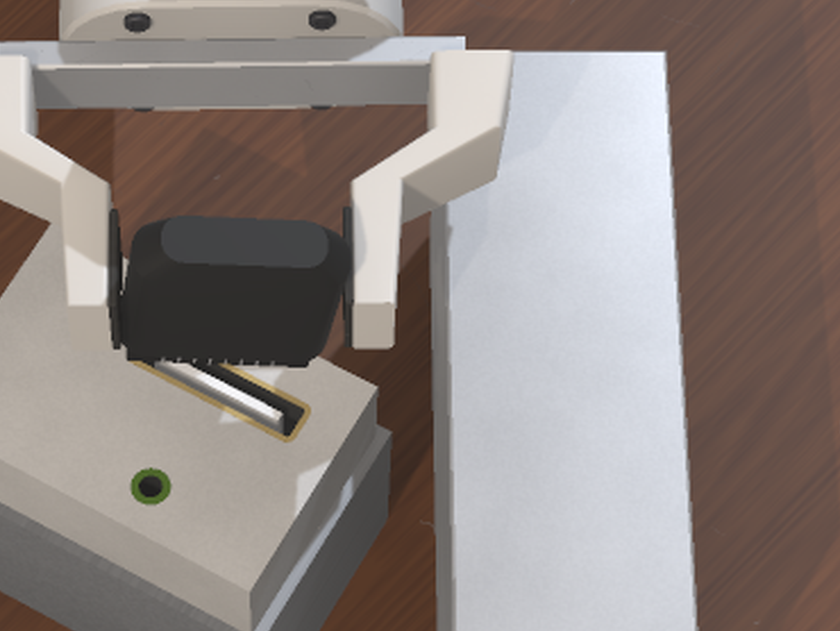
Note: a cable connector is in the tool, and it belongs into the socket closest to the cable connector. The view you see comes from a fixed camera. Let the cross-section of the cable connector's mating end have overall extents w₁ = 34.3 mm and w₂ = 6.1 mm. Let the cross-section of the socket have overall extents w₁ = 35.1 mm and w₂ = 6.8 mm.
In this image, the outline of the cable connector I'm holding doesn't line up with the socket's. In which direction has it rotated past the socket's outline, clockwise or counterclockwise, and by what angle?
Counterclockwise, 30°.
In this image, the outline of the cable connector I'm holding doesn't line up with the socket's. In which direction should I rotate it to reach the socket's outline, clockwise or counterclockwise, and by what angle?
Clockwise, 30°.
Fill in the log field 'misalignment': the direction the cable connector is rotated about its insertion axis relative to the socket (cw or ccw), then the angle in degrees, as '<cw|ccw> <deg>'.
ccw 30
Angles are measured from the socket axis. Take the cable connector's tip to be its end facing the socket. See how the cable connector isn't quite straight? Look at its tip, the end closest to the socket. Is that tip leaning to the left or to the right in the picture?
Left
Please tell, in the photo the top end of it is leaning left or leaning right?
right
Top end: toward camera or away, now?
toward
